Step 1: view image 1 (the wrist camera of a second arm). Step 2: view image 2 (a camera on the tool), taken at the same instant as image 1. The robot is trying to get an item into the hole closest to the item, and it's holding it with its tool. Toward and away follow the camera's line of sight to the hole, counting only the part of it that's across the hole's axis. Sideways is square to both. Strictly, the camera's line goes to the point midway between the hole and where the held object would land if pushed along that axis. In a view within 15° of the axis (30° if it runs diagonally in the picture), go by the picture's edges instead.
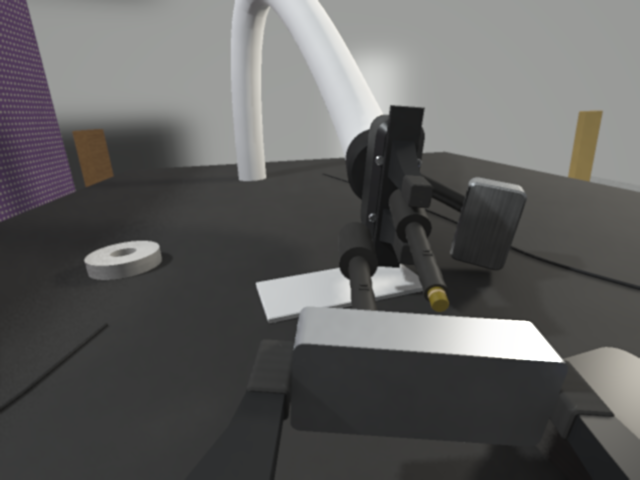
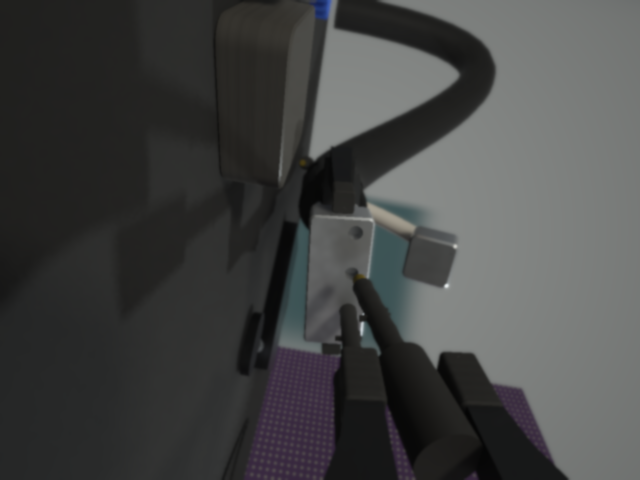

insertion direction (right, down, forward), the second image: [-0.01, -0.35, 0.94]
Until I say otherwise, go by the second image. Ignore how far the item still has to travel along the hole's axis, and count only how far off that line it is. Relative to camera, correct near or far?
Far
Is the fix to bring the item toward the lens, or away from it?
Away from the lens, 4 mm.
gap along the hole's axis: 14 mm
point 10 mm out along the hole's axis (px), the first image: (427, 316)
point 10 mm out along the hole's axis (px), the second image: (353, 285)
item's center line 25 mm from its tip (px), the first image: (424, 260)
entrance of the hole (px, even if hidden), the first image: (435, 337)
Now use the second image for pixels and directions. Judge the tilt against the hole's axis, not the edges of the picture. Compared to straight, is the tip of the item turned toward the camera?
Yes
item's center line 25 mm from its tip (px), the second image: (377, 316)
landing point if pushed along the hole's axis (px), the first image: (454, 334)
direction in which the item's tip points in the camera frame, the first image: [-0.03, 0.50, -0.87]
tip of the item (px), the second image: (359, 279)
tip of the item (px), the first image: (440, 305)
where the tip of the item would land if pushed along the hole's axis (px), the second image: (356, 263)
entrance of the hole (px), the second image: (351, 273)
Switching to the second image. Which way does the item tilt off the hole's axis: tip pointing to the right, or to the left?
left
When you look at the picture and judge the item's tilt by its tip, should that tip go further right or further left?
The tip should go further right.
